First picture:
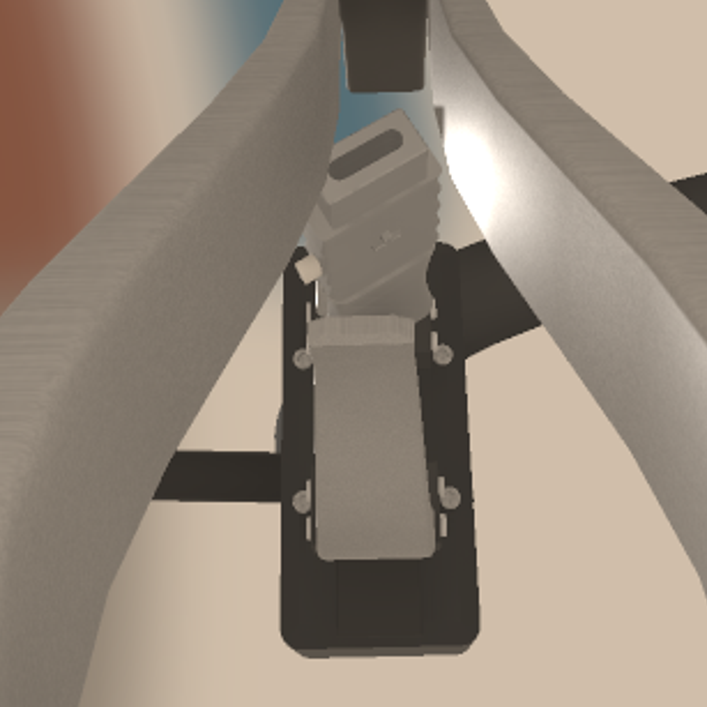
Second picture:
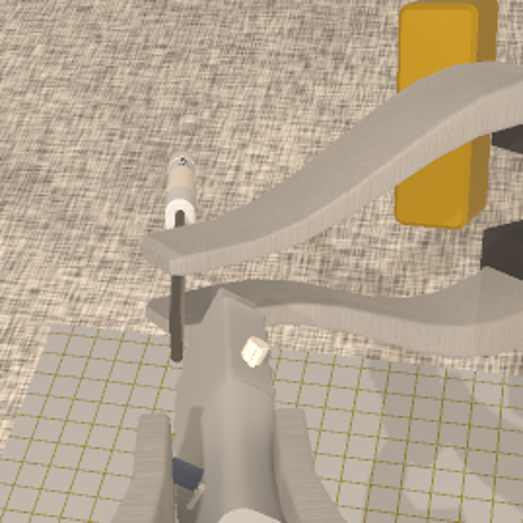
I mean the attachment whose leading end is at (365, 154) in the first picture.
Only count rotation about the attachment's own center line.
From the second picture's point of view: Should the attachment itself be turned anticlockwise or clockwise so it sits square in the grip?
anticlockwise
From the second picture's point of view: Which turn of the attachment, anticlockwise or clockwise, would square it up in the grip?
anticlockwise
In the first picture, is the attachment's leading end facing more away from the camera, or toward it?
toward
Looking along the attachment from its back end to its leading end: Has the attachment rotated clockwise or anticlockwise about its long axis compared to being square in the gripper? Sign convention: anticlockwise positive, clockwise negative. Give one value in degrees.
-29
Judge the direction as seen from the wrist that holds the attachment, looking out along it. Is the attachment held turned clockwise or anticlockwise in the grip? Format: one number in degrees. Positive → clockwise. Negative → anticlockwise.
29
